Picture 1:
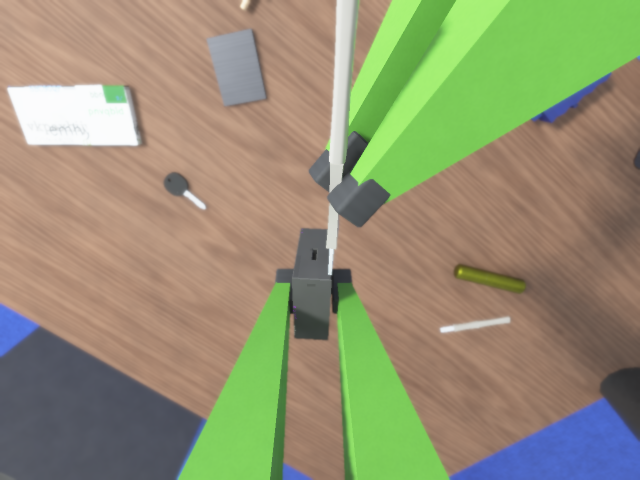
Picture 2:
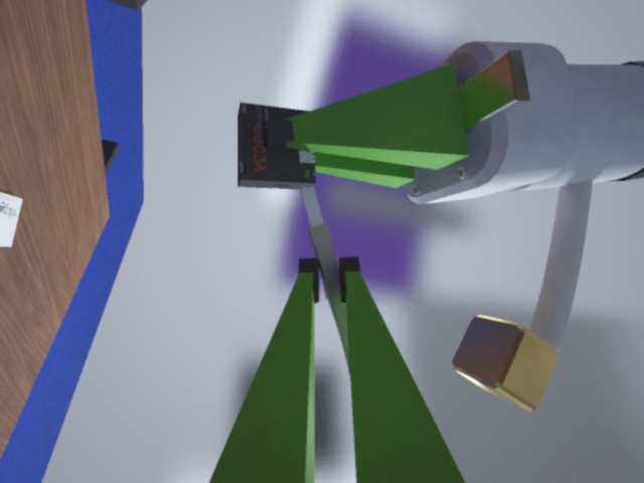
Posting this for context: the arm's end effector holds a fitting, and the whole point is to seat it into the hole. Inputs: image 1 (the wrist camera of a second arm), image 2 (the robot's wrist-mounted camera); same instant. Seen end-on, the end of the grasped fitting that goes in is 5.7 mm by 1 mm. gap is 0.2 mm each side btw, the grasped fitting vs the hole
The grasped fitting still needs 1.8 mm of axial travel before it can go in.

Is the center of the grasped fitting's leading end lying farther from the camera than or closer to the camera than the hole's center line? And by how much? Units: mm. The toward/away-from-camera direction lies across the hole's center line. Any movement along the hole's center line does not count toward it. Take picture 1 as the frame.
9 mm closer

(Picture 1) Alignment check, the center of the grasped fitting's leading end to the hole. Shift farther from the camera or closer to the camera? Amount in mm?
9 mm farther

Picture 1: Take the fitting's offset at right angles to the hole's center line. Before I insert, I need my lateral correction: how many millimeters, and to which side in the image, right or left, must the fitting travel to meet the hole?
6 mm, left

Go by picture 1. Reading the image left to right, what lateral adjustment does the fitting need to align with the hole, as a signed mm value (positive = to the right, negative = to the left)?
-6 mm

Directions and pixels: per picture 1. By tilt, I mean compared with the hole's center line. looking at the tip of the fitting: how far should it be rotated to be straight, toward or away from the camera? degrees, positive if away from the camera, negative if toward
-15°

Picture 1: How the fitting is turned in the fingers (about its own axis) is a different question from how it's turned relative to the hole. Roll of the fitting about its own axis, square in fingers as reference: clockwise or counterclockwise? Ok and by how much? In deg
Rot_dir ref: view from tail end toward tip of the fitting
26 degrees clockwise
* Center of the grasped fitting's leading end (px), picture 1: [330, 267]
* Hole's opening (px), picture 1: [314, 254]
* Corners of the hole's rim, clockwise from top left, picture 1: [313, 249], [317, 249], [316, 259], [312, 259]
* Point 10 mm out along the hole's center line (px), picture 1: [315, 230]
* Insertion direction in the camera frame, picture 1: [-0.01, 0.83, 0.55]
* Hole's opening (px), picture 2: [281, 185]
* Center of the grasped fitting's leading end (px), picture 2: [306, 187]
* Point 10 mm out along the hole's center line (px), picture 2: [281, 209]
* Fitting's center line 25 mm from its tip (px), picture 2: [323, 248]
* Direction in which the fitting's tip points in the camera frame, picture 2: [-0.27, -0.96, 0.02]
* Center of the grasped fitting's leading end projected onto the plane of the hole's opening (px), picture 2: [306, 183]
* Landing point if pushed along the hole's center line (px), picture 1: [330, 272]

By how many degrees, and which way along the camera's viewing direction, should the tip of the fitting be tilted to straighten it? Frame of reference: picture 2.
3° away from the camera

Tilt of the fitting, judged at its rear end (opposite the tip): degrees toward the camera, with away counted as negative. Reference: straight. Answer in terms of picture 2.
-3°
